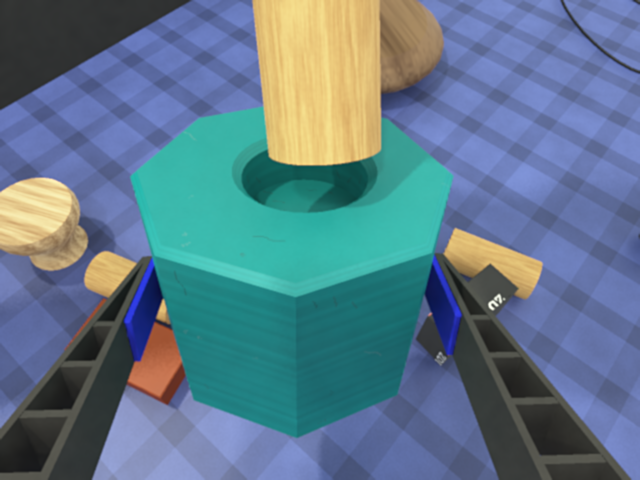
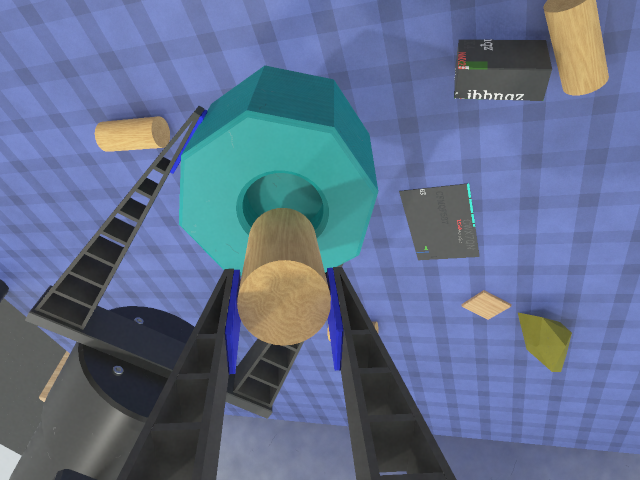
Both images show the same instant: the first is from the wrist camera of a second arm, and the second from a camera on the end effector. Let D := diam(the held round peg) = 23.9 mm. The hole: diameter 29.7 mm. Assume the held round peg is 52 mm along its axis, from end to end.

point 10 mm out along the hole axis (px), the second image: x=280, y=227
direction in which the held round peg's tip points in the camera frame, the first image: [0.06, 0.91, 0.41]
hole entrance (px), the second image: x=282, y=212
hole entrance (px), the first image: x=305, y=168

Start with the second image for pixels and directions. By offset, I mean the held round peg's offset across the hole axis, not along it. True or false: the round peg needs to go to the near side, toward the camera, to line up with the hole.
True

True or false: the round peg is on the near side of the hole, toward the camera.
False
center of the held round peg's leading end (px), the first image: x=324, y=149
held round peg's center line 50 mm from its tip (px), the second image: x=284, y=300
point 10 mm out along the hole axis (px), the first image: x=305, y=129

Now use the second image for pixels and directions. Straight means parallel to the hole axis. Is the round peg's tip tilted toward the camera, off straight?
No.

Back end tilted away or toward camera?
toward
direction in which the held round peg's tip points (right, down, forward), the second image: [-0.08, -0.31, 0.95]
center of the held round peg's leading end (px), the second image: x=282, y=240
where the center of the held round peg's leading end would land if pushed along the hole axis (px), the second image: x=284, y=227
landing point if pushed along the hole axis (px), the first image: x=323, y=181
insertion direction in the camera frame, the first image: [-0.03, 0.75, 0.66]
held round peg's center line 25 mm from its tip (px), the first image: x=317, y=21
